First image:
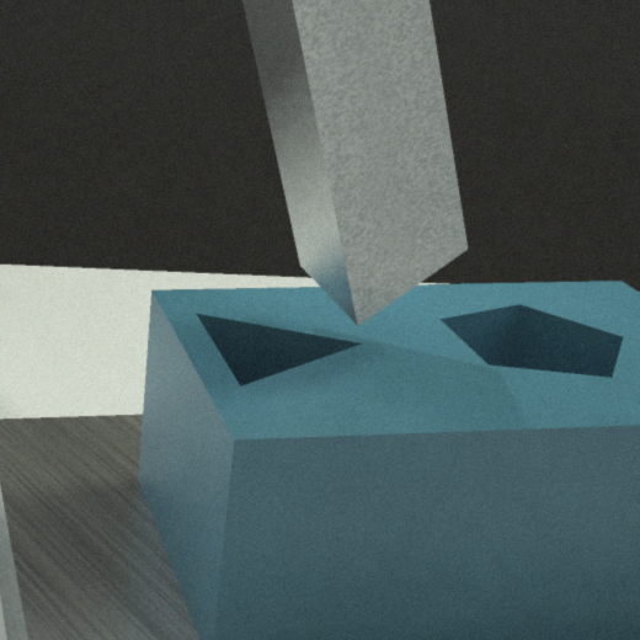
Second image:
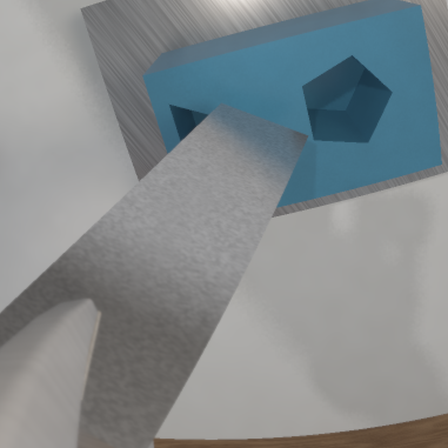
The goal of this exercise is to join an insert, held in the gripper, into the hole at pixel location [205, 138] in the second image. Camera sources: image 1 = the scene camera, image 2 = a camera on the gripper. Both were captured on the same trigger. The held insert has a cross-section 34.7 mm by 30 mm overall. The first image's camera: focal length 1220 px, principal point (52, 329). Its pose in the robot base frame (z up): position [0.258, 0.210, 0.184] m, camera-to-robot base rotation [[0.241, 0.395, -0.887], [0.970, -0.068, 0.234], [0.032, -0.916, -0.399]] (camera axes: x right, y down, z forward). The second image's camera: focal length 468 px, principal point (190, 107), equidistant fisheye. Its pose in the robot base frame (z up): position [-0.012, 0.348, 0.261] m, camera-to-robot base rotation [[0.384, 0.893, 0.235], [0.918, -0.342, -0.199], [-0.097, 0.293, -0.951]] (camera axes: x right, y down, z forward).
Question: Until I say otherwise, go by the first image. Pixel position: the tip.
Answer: (374, 279)

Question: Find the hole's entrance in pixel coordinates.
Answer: (265, 346)

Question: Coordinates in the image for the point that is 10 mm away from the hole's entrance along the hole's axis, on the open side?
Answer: (270, 301)

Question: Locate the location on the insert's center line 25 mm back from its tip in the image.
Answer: (352, 164)

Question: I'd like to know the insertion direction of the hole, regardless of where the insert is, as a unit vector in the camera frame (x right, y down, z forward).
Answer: [-0.03, 0.92, 0.40]

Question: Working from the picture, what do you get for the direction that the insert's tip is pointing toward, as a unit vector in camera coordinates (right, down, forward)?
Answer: [0.28, 0.87, 0.40]

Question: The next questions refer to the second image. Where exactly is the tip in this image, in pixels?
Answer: (257, 142)

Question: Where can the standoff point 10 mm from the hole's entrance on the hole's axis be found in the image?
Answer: (204, 147)

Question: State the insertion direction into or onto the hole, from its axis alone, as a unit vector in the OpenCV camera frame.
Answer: [0.10, -0.29, 0.95]

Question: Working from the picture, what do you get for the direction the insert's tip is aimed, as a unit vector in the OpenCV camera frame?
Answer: [0.39, -0.33, 0.86]

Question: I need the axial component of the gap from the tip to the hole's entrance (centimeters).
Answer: 1.5

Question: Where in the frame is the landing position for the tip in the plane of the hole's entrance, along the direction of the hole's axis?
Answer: (255, 128)

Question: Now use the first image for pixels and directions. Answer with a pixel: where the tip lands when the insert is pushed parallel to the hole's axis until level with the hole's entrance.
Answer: (364, 345)

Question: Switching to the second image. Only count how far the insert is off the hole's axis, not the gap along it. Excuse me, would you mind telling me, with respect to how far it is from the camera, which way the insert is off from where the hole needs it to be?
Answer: Too near the camera

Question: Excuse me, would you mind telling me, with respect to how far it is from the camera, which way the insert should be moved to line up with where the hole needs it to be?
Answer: Farther from the camera

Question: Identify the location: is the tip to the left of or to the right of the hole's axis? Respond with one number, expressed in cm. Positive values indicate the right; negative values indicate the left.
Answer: 2.0

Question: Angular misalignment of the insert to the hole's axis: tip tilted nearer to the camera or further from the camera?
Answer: Nearer
